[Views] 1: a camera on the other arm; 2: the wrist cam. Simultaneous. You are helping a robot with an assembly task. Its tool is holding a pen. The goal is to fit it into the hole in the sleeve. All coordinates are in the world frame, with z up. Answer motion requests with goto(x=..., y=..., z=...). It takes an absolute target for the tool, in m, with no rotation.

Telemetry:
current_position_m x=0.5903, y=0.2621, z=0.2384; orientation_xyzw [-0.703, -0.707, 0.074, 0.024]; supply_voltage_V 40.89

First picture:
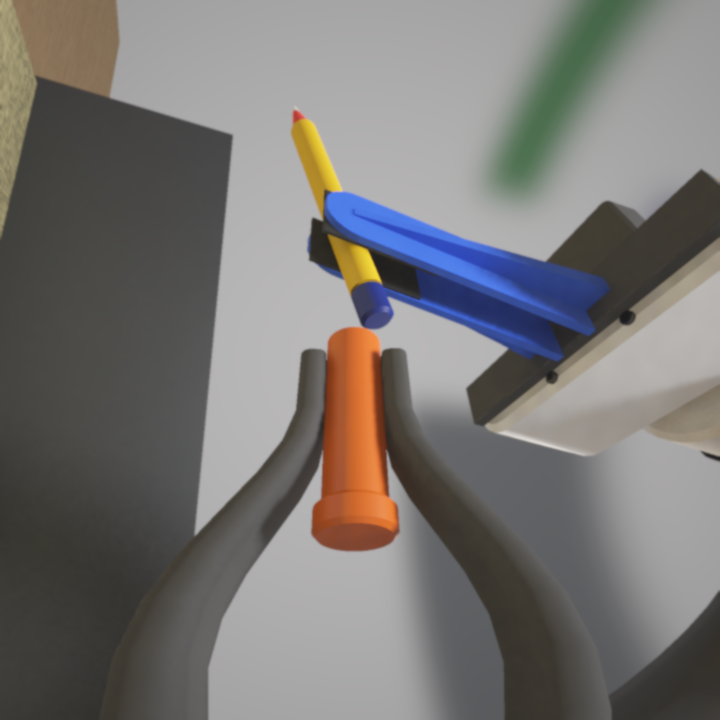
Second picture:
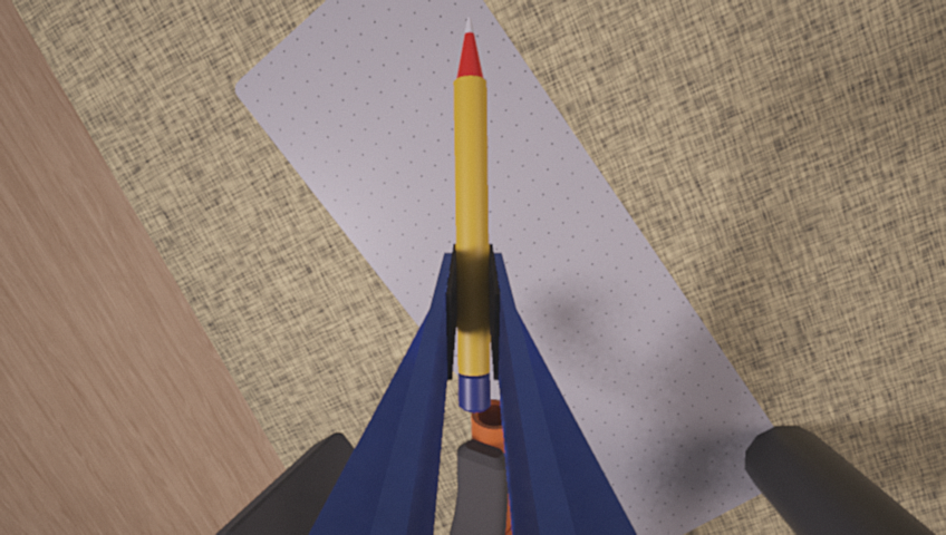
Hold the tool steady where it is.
goto(x=0.5903, y=0.2621, z=0.2384)

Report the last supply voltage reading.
40.89 V
